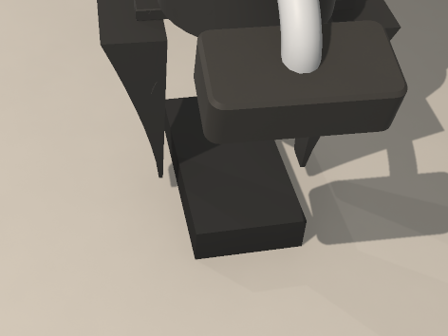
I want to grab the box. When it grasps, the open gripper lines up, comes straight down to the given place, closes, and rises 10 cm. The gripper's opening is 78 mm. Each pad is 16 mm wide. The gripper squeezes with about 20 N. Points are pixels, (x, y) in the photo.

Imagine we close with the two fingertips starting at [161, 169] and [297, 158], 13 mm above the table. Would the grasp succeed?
Yes.
